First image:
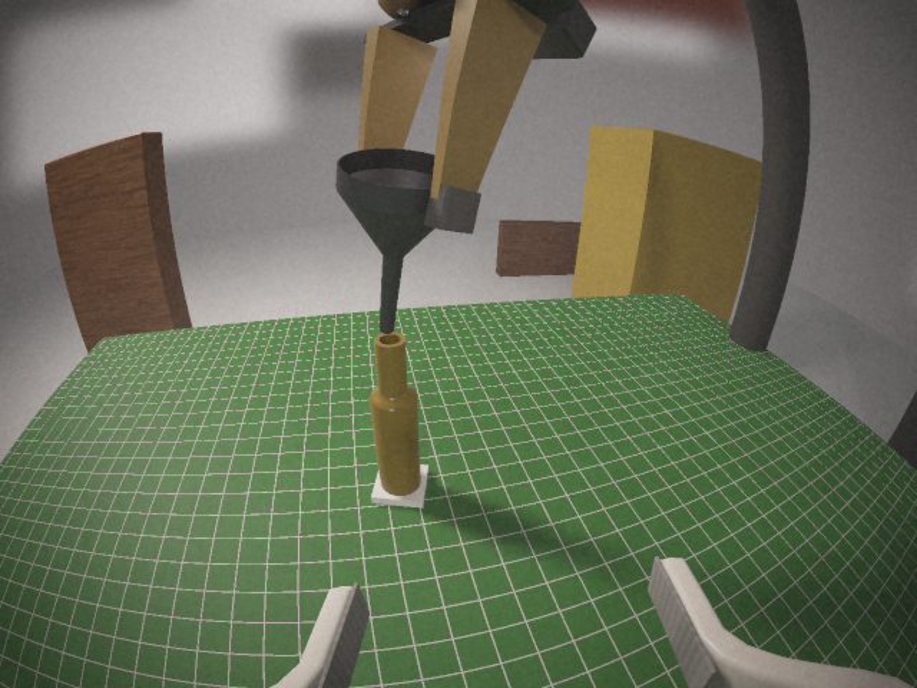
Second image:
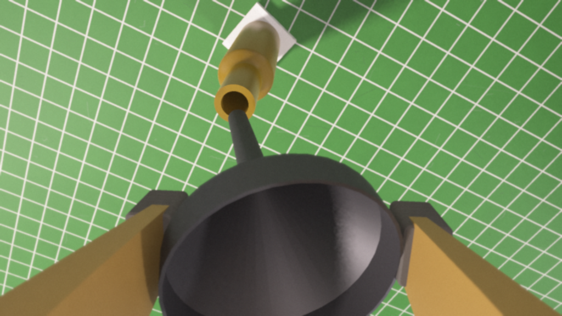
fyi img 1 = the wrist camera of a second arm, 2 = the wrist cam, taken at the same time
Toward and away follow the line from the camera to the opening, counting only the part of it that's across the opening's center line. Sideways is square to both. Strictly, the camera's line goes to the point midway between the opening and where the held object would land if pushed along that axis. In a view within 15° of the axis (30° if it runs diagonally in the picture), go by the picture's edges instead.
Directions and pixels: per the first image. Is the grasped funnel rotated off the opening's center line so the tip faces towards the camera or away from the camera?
Away
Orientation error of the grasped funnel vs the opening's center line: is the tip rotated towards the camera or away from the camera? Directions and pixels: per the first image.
Away
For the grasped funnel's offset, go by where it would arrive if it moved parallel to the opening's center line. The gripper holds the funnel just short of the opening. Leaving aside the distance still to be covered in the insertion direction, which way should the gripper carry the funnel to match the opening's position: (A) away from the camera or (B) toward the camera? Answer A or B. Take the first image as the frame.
A
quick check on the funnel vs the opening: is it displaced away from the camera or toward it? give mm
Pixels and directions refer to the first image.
toward the camera, 3 mm
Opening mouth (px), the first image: (389, 339)
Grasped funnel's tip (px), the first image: (386, 329)
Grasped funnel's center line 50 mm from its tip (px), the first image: (394, 244)
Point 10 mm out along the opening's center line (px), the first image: (389, 322)
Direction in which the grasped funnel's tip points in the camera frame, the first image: [-0.18, 0.75, 0.64]
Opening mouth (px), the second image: (234, 104)
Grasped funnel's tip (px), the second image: (237, 118)
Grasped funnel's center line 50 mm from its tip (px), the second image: (258, 187)
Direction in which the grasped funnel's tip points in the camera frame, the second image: [-0.22, -0.50, 0.84]
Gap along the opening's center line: 8 mm
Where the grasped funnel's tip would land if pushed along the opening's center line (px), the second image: (240, 110)
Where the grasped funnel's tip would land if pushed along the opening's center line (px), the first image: (387, 342)
